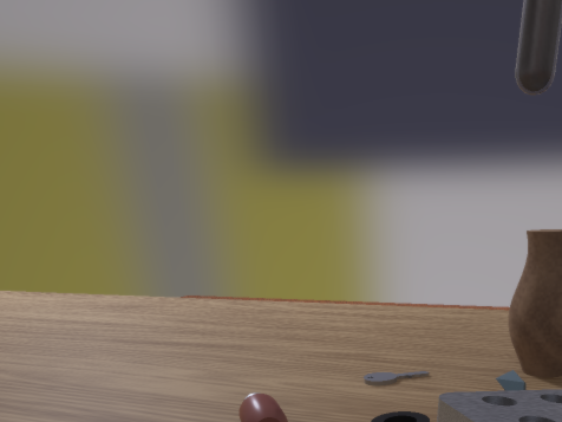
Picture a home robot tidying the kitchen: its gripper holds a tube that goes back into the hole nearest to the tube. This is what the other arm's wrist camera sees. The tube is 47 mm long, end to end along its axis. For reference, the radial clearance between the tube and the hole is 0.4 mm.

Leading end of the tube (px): [532, 94]
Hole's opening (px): [499, 400]
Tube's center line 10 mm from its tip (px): [537, 49]
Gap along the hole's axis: 0.081 m
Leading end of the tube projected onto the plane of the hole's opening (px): [495, 400]
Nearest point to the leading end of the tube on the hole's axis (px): [537, 95]
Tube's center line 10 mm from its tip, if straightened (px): [537, 49]
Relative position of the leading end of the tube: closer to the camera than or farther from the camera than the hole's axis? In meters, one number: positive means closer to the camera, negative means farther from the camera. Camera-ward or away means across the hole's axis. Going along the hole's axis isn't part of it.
+0.001
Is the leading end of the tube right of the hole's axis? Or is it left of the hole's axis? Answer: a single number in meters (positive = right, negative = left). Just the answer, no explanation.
-0.001
